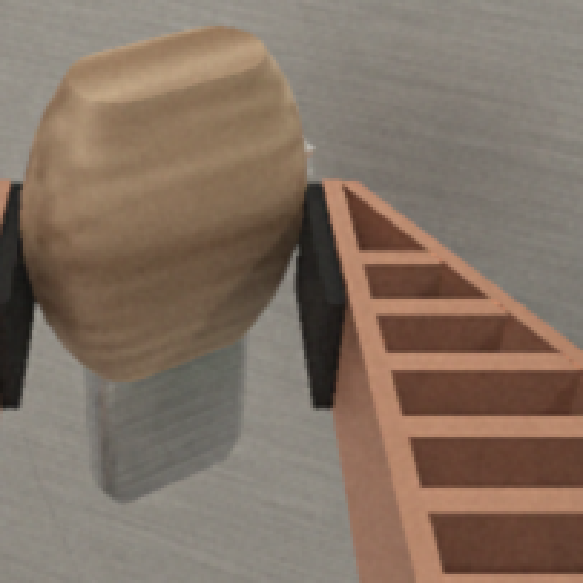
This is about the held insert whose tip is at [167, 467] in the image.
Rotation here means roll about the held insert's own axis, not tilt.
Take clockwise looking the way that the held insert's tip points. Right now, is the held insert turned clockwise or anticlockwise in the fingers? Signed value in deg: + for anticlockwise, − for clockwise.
27
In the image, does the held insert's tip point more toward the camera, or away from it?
away
